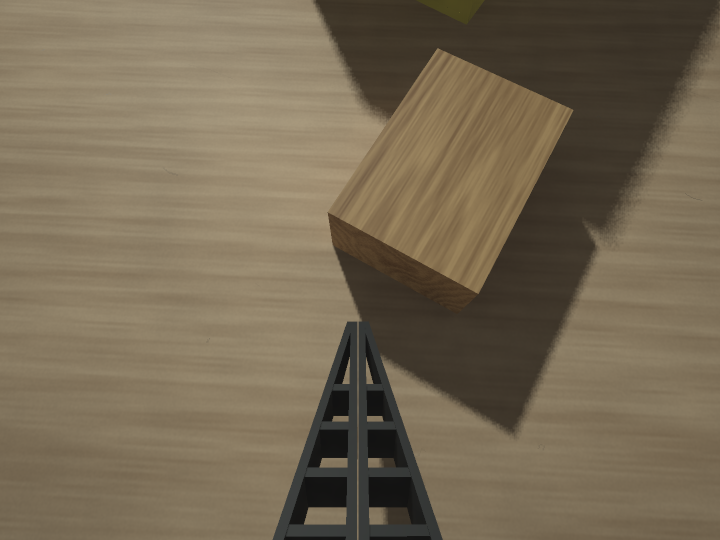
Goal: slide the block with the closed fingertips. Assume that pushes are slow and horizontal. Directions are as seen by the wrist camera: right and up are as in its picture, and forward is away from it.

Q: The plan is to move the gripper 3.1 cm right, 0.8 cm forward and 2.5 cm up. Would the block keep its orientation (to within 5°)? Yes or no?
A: No
